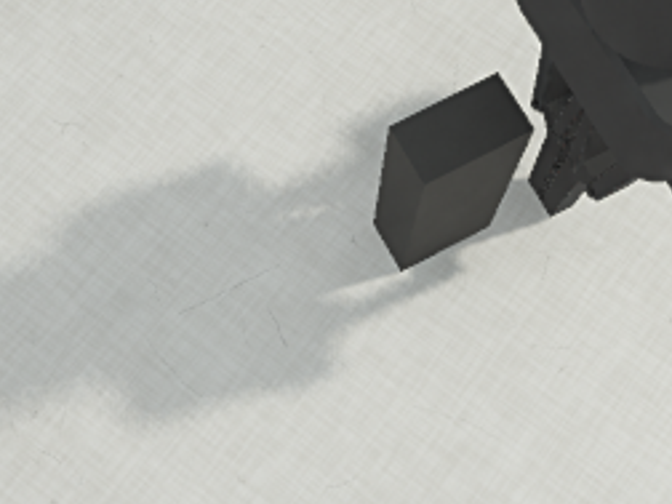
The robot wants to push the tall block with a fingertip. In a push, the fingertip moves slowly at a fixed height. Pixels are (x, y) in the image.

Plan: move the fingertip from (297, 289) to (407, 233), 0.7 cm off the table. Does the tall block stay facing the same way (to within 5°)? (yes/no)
yes

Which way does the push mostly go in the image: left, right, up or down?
right
